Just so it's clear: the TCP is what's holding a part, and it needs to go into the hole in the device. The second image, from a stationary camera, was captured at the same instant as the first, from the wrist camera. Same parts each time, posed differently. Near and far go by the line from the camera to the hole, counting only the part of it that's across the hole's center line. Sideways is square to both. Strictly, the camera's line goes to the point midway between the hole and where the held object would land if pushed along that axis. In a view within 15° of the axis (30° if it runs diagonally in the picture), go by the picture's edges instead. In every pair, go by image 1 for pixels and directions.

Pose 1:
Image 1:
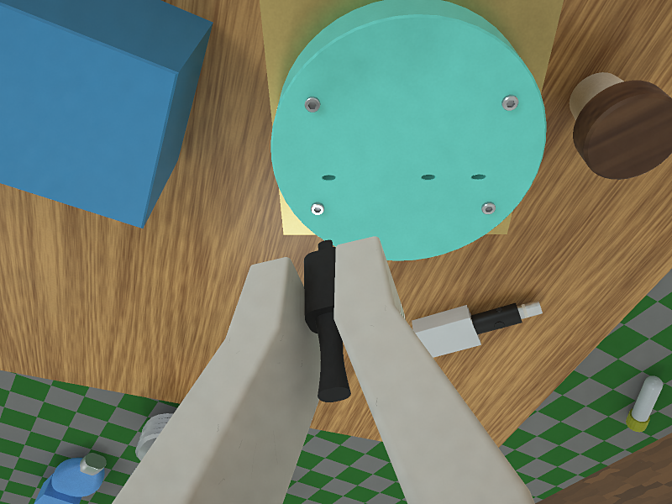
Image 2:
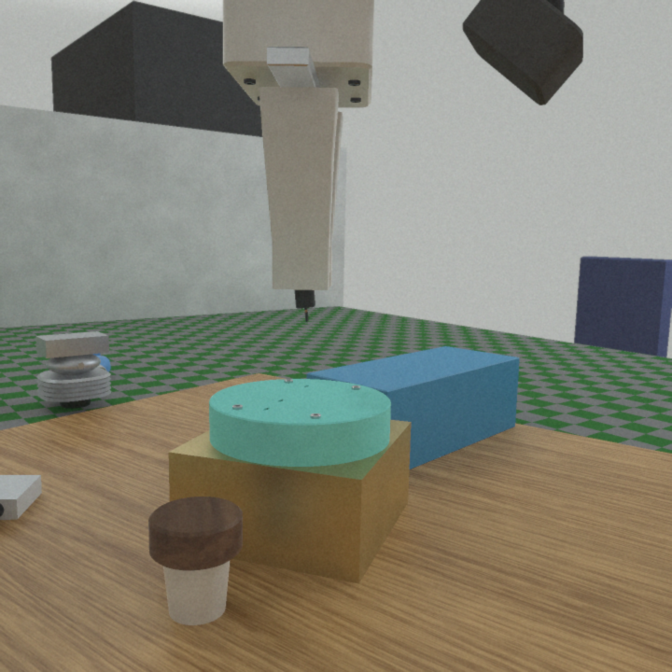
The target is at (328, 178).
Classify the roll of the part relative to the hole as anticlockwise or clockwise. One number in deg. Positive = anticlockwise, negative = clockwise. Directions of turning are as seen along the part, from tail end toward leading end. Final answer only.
+17

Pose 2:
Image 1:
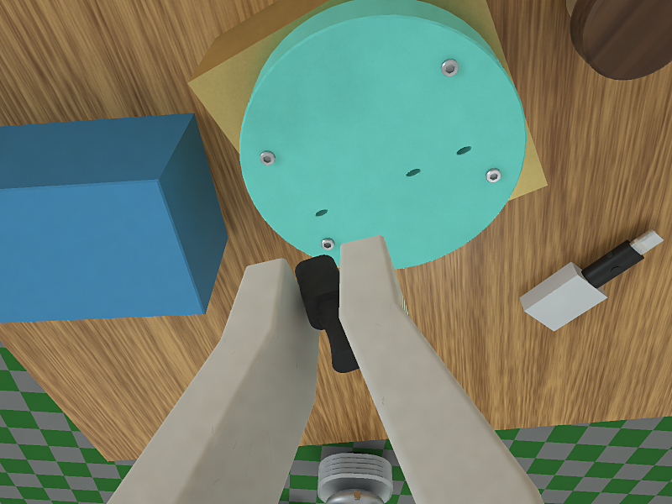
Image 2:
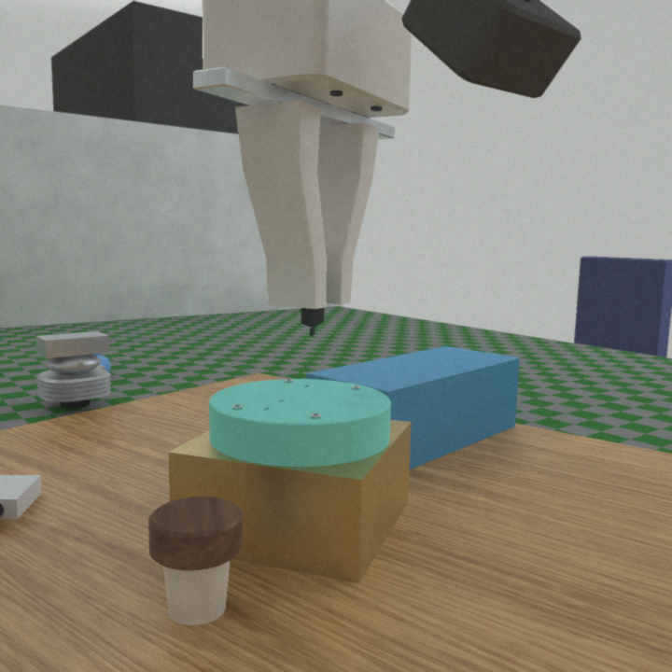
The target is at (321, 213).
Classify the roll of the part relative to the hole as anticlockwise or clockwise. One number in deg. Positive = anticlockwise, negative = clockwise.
-16

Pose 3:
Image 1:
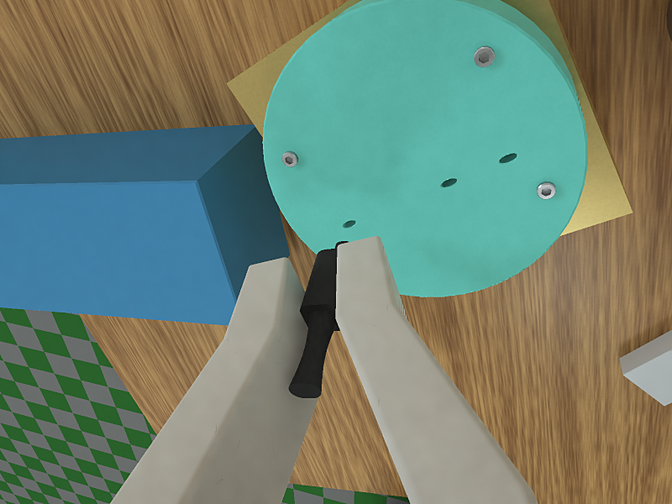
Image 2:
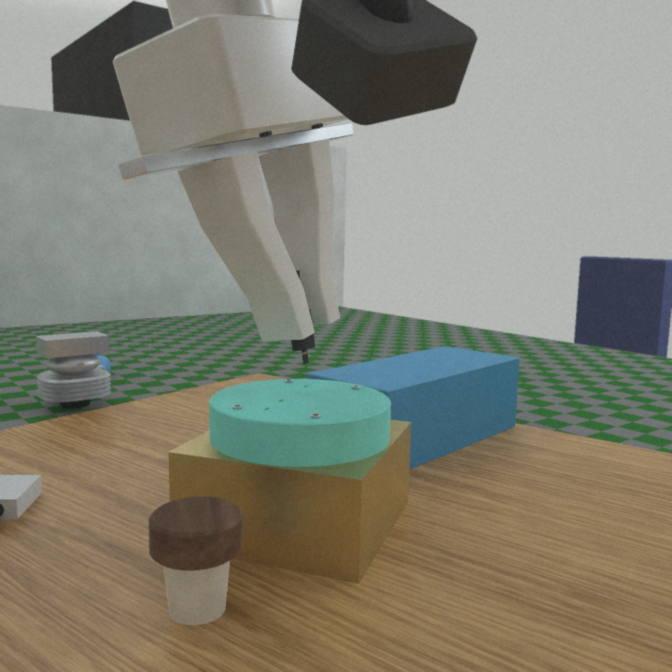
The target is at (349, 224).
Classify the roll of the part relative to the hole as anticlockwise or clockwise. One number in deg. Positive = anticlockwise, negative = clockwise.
-19

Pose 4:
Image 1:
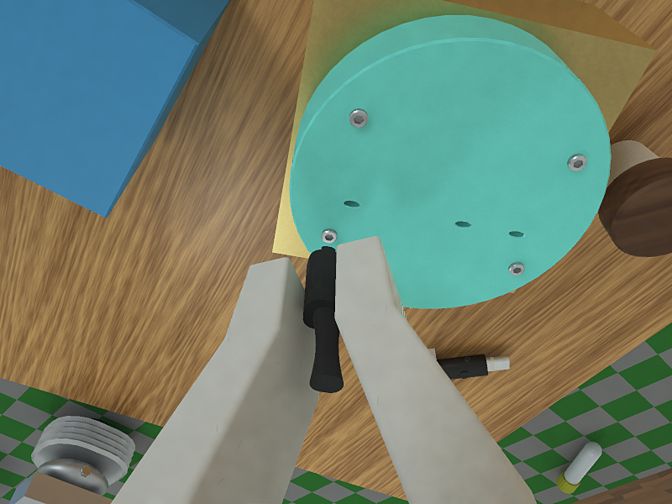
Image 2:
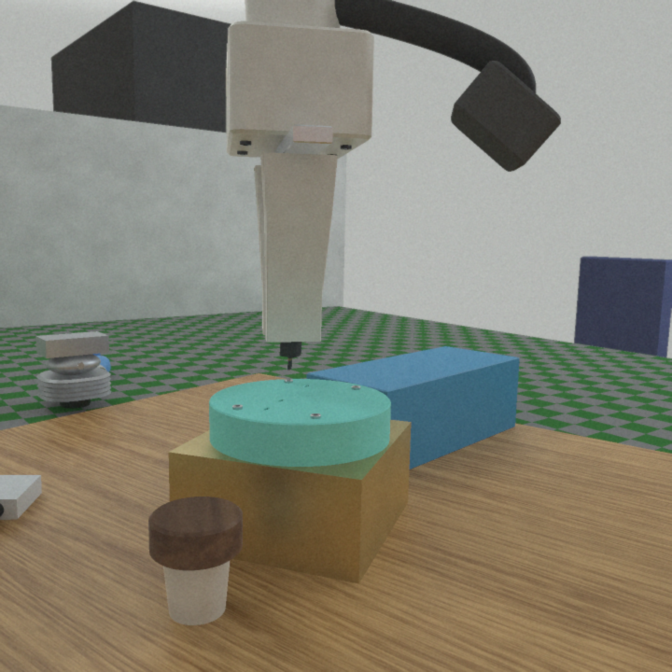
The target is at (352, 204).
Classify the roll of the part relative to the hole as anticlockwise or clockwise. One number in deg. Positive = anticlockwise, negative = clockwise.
-2

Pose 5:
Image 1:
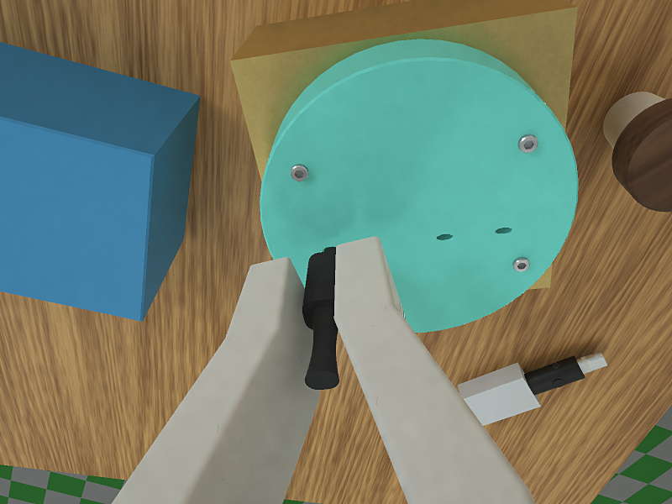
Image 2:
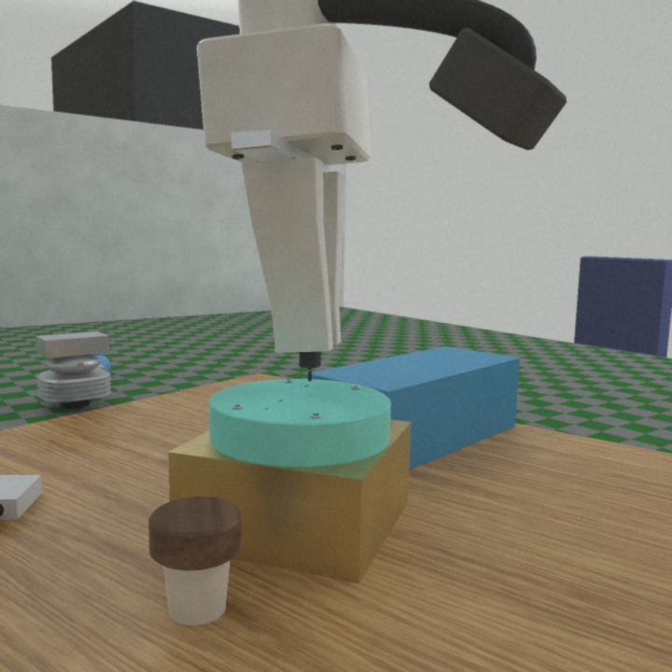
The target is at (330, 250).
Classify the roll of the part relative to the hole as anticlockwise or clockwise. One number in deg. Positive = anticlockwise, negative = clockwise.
0

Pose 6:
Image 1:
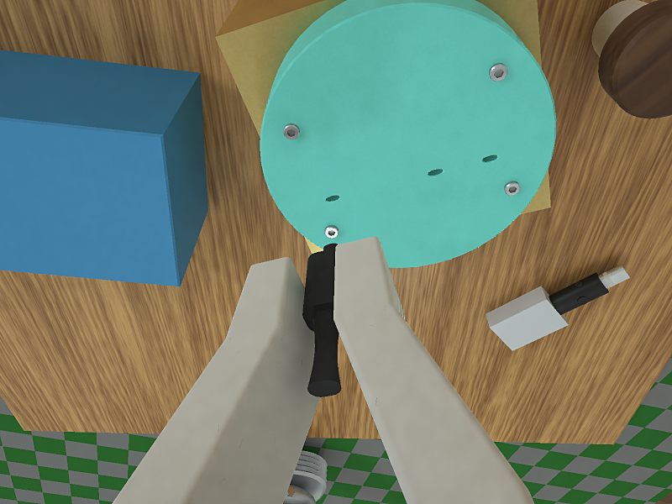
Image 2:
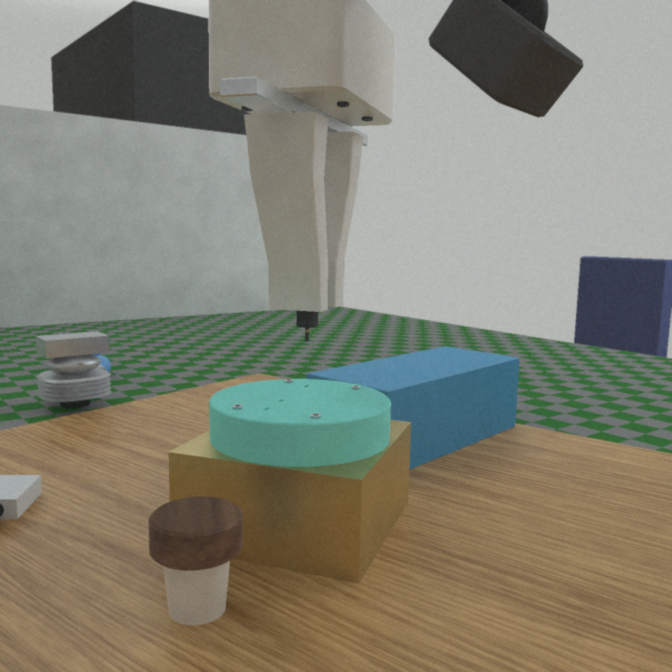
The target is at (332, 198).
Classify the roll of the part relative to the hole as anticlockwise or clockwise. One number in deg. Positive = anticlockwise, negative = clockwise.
0
